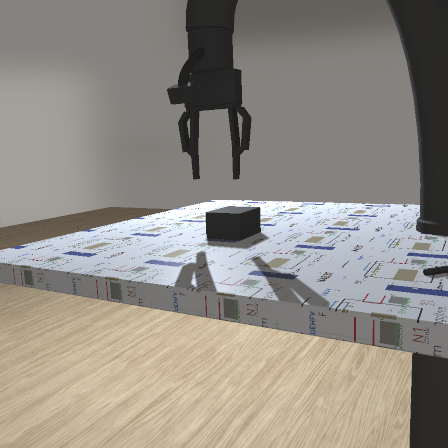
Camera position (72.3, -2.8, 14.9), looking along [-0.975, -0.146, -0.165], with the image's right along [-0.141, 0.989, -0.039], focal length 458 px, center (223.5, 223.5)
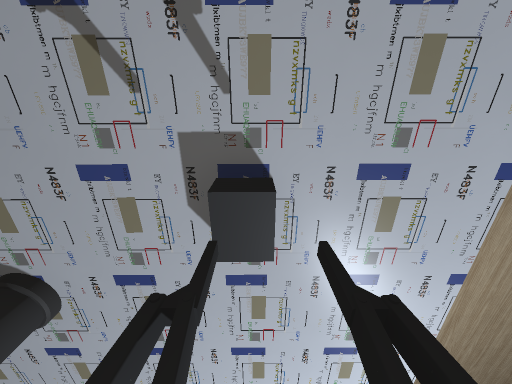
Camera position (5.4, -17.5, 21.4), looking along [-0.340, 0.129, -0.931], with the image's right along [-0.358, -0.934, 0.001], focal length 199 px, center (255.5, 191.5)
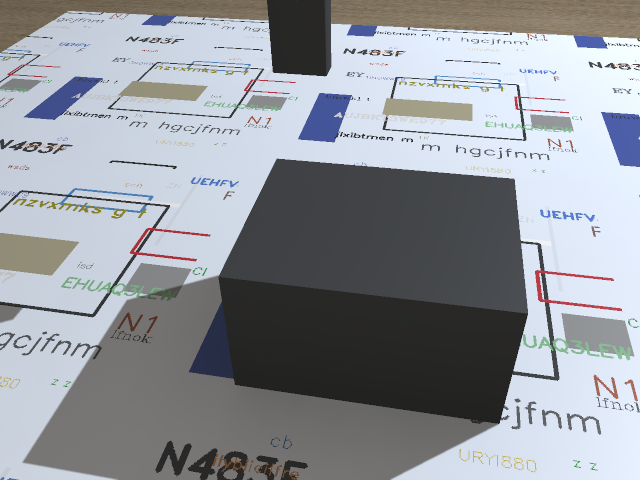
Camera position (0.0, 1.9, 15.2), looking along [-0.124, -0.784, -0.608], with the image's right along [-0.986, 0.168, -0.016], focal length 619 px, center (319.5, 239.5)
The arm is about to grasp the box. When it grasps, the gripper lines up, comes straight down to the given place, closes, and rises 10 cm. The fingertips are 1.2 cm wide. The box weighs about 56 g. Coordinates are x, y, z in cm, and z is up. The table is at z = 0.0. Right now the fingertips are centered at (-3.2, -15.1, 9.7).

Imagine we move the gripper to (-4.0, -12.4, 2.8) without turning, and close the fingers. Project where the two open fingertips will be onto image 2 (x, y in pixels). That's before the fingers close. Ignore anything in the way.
(209, 220) and (276, 221)

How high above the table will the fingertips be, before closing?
2.8 cm

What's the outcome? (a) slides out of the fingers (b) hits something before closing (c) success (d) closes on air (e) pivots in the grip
c

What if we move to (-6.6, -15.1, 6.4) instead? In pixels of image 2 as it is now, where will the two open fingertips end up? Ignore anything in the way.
(240, 254) and (316, 255)

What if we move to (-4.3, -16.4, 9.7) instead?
(241, 254) and (339, 255)

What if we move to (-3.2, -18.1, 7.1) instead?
(256, 216) and (343, 217)

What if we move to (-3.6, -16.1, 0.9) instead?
(241, 198) and (304, 199)

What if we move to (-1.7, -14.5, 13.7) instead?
(180, 277) and (321, 278)

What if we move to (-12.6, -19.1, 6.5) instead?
(300, 289) and (372, 289)

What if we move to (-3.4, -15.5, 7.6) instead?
(228, 231) and (315, 231)

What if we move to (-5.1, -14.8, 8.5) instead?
(227, 258) and (316, 259)
